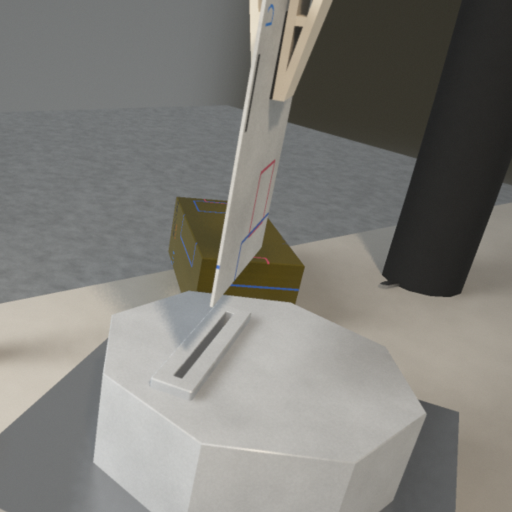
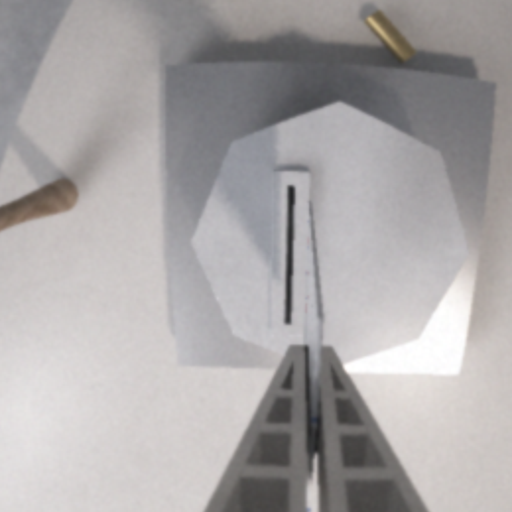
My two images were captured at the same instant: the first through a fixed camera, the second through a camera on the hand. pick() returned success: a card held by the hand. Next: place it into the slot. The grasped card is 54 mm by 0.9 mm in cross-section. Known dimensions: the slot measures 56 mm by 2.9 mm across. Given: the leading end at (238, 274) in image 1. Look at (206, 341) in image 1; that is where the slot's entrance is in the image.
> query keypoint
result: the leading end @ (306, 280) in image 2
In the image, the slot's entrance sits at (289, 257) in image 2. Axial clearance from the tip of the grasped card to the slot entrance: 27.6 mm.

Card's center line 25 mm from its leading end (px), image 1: (251, 202)
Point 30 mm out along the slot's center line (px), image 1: (221, 263)
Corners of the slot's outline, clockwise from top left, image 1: (226, 311), (233, 313), (182, 378), (173, 375)
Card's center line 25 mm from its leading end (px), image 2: (307, 311)
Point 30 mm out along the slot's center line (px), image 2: (287, 281)
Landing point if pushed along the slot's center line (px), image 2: (305, 258)
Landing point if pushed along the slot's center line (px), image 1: (223, 346)

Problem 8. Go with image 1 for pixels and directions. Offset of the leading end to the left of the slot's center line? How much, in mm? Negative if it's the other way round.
-6

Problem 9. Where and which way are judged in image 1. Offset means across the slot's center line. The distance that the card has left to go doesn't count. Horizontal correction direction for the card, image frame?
left

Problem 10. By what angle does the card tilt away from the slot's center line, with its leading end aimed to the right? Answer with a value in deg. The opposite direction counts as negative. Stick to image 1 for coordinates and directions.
1

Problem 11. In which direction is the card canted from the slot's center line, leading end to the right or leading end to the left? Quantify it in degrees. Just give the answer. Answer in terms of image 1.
1° right

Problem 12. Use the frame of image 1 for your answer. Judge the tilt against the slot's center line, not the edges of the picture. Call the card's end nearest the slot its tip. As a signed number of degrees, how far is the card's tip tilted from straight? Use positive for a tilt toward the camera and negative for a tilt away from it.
-3°

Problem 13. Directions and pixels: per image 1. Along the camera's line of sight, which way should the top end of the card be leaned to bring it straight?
Away from the camera

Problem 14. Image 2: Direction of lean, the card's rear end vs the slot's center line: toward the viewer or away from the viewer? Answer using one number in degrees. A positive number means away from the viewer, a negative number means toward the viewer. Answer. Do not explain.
3

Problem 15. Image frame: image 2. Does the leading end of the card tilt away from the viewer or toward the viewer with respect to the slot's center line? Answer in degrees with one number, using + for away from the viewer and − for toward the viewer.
-3
